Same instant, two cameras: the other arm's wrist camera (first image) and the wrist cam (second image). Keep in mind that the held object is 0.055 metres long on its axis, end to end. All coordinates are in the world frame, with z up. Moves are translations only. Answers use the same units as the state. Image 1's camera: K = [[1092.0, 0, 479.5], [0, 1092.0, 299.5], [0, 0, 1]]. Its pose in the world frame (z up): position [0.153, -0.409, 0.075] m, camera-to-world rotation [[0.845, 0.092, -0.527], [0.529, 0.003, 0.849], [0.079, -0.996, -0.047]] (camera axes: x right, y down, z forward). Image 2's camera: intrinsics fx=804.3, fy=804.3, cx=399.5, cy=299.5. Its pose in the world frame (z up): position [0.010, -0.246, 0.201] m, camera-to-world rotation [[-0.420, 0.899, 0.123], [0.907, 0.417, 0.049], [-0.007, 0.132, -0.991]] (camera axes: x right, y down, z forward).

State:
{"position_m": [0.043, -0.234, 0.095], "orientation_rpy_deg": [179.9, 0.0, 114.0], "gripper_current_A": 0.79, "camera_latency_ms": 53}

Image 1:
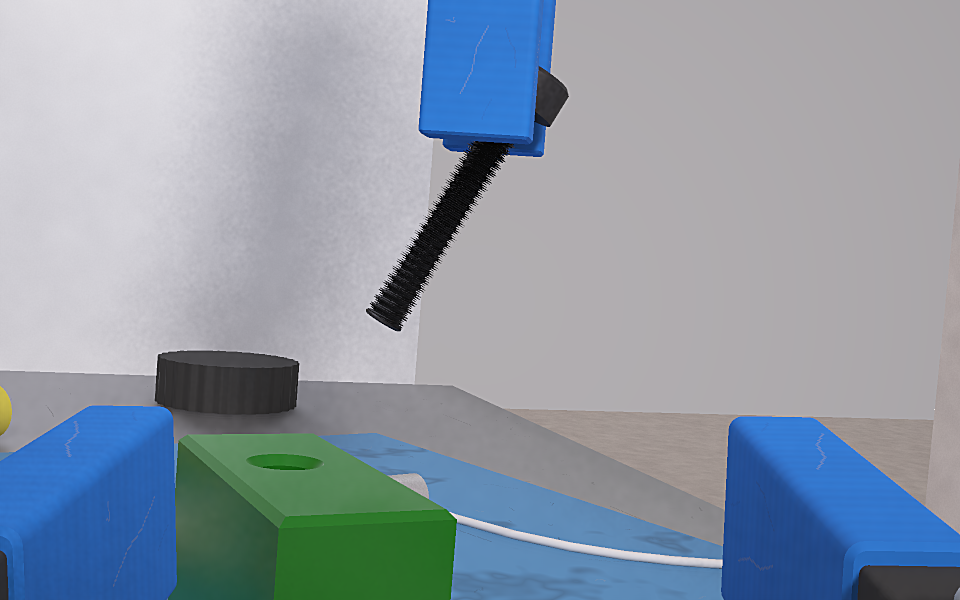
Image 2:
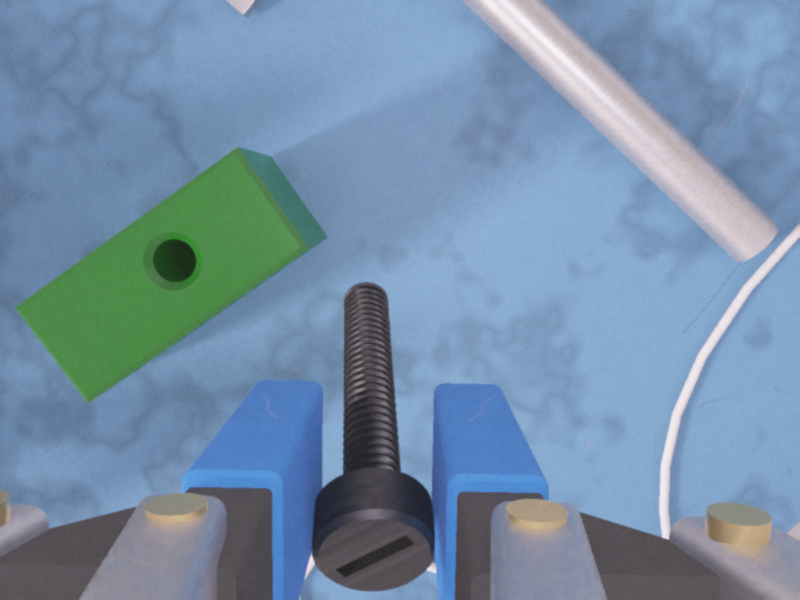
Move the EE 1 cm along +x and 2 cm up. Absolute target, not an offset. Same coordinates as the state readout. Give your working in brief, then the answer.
Now at [0.043, -0.234, 0.095]
Move by [0.010, 0.000, 0.020]
x: 0.043 + 0.010 = 0.053
y: -0.234 + 0.000 = -0.234
z: 0.095 + 0.020 = 0.115
Answer: [0.053, -0.234, 0.115]

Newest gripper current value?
0.79 A

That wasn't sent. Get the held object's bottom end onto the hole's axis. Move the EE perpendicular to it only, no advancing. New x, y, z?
[0.055, -0.272, 0.095]
